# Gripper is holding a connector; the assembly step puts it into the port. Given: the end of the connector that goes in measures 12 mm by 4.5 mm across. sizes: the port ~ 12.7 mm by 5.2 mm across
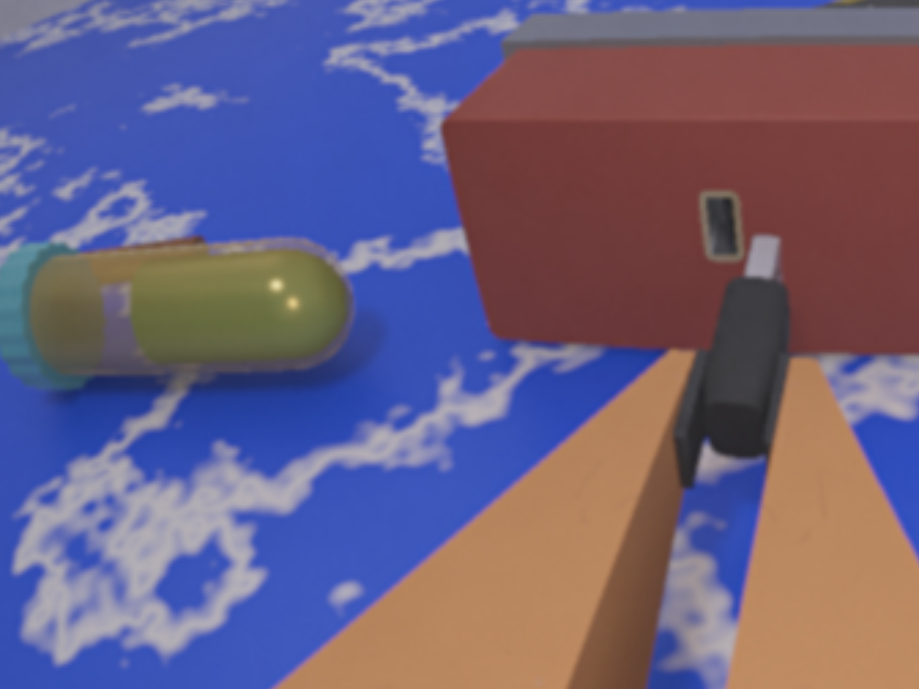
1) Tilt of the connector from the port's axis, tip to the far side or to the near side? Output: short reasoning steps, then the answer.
Tip at [768, 263]
30 mm back along its center line: [743, 391]
If it were straight, that would be at [743, 373]
The difference has a component of 17.8 px to the far side
At about 5.02 px/mm, that's 17.8 / 5.02 = 3.5 mm
Its rear end leans asin(3.5 / 30) = 7° that way, so its tip points to the near side
Answer: near side
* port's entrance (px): [721, 226]
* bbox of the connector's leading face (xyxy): [753, 235, 782, 289]
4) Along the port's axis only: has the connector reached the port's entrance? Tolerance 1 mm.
no
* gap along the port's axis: 10.1 mm
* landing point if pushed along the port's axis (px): [775, 233]
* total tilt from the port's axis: 7°
